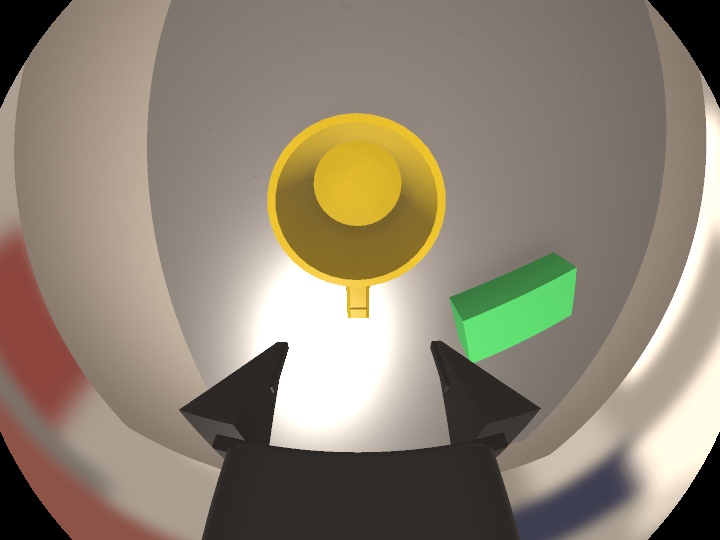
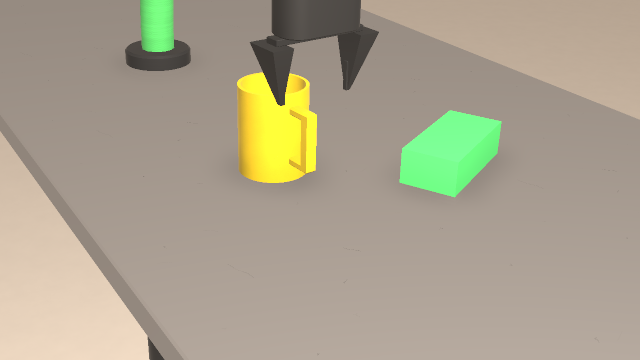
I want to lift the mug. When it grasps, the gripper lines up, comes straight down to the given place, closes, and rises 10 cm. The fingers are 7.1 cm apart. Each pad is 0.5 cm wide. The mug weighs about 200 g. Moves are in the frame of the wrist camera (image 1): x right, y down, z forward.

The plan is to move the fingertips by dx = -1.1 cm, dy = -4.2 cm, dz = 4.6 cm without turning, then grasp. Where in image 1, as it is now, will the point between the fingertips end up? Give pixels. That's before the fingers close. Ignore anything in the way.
[343, 263]

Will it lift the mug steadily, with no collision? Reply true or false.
true

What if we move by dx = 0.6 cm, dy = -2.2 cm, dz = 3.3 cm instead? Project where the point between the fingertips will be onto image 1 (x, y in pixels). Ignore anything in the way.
[369, 294]

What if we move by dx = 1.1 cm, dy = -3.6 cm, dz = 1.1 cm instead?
[380, 272]

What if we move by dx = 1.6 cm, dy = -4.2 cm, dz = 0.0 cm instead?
[393, 259]

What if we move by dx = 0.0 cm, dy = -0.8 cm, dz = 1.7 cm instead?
[359, 323]

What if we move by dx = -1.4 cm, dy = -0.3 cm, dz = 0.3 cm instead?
[331, 338]

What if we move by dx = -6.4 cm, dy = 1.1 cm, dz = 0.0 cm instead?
[240, 359]

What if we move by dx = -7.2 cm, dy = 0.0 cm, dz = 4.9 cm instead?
[260, 321]

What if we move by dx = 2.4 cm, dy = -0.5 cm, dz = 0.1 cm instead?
[408, 335]
